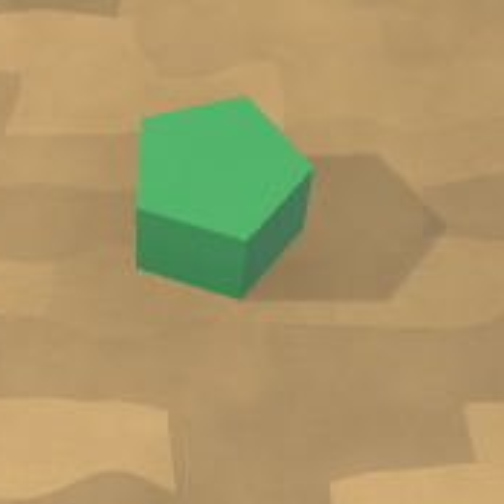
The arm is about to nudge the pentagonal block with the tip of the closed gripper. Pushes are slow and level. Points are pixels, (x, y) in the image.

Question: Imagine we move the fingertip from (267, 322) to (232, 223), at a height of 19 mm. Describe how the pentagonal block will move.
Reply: It slides along with almost no turn.
